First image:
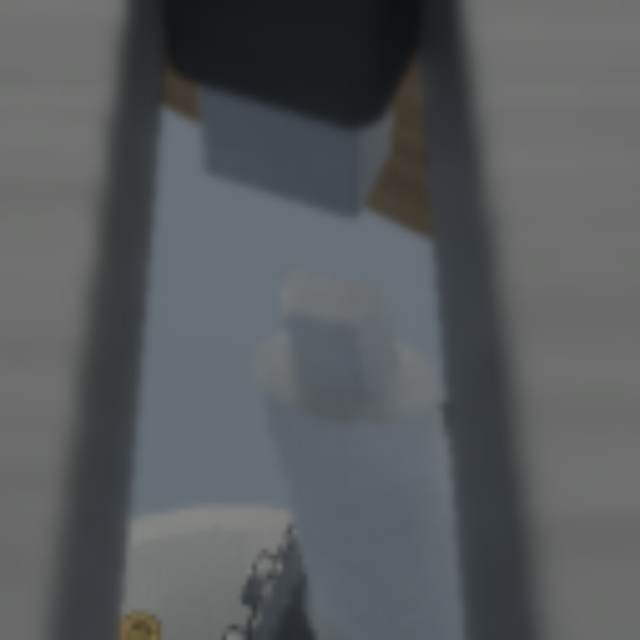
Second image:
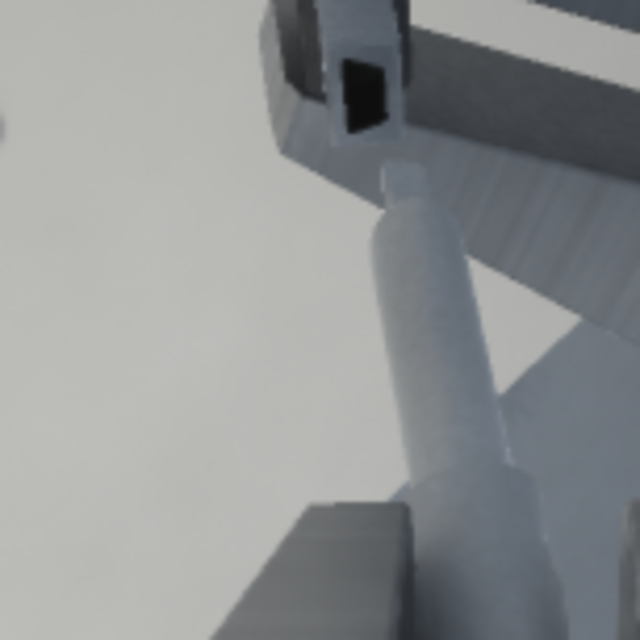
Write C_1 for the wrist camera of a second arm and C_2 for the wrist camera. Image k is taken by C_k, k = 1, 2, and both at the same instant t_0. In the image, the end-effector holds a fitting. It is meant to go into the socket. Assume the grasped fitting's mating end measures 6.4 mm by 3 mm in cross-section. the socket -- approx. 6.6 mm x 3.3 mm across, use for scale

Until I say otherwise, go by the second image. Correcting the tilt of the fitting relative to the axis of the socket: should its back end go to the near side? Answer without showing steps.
Yes
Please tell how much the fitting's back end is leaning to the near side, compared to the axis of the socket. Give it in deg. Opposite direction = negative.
-10.4
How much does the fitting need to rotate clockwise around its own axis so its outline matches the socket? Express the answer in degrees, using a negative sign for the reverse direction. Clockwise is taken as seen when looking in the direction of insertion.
0.6
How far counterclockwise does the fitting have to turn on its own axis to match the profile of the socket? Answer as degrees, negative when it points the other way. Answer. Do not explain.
-0.6
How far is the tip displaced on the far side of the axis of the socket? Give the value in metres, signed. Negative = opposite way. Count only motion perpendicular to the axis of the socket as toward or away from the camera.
0.003
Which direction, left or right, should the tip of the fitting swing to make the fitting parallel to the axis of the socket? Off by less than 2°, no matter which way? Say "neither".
neither
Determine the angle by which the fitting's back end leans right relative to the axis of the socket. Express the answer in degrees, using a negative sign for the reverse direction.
1.4
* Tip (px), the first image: (326, 298)
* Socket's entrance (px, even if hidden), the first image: (298, 162)
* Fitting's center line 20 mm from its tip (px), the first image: (375, 518)
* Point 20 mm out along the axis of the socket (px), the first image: (301, 376)
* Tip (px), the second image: (403, 187)
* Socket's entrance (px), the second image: (365, 96)
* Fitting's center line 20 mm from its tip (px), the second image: (447, 406)
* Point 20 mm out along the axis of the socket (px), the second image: (389, 262)
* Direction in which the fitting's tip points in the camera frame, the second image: [-0.19, -0.84, 0.51]
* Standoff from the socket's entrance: 0.008 m
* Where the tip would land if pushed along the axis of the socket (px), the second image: (392, 122)
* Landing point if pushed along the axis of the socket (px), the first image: (326, 201)
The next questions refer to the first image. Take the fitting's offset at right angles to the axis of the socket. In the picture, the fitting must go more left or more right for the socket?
More left
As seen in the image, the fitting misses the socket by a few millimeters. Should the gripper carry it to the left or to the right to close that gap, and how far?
To the left, 2 mm
